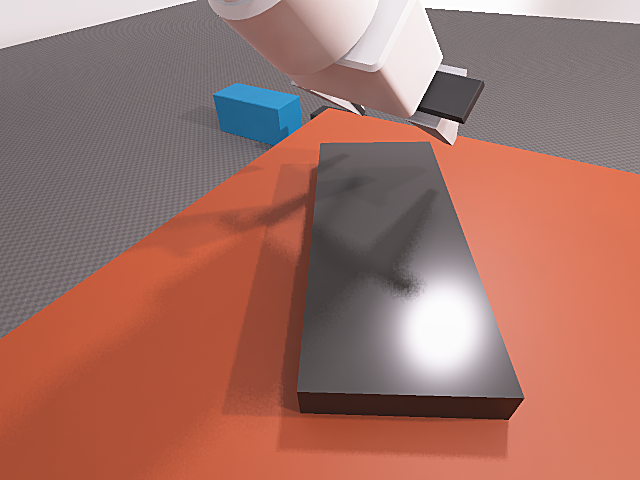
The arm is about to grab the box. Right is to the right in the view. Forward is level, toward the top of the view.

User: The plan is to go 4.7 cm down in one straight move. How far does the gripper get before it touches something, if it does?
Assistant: About 2.8 cm
